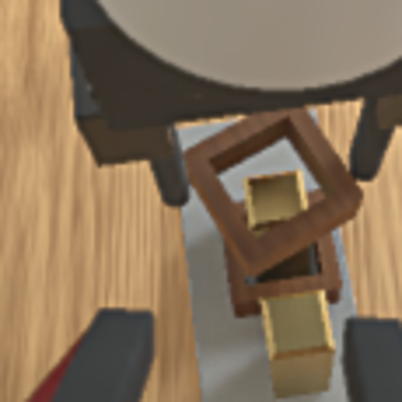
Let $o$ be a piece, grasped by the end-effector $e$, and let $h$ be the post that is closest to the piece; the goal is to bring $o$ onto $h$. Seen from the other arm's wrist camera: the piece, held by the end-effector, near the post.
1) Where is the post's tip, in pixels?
(276, 197)
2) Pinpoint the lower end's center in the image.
(271, 194)
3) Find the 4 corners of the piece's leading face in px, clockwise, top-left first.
(184, 173), (292, 114), (360, 215), (249, 279)
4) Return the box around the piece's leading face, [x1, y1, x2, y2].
[184, 114, 360, 279]
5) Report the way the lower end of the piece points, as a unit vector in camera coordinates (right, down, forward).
[-0.02, 0.30, 0.95]
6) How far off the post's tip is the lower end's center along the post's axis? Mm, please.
Can't tell exactly from this far: probably 0 to 26 mm. A closer look would settle it.
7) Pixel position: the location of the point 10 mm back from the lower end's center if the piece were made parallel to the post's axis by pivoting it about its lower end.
(270, 180)
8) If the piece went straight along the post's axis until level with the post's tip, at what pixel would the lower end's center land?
(272, 202)
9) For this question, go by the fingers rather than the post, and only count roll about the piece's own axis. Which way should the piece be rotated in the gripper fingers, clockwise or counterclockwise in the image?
Clockwise
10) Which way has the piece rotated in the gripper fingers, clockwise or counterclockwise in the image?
Counterclockwise
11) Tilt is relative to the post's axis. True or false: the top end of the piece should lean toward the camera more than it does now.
False
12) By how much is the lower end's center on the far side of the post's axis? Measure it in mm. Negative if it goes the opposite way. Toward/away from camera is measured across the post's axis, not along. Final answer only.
-2.1
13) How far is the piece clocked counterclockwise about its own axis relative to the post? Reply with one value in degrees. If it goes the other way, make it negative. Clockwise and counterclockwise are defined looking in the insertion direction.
23
